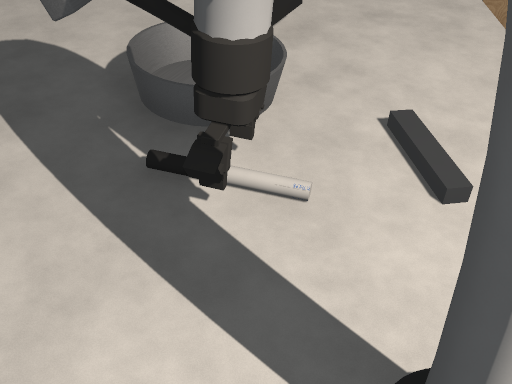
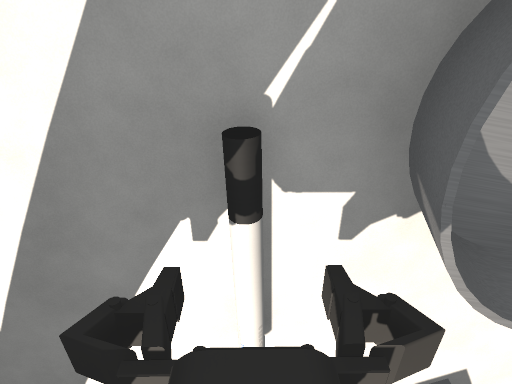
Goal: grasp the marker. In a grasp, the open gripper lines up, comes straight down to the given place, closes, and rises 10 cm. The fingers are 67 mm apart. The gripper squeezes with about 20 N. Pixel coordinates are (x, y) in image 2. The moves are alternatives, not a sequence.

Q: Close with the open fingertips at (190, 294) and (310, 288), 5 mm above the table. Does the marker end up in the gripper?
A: Yes.

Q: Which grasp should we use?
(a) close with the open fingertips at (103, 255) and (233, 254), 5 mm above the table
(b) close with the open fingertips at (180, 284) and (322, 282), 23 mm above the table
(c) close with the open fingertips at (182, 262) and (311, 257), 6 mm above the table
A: (c)

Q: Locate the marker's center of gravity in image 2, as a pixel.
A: (247, 263)
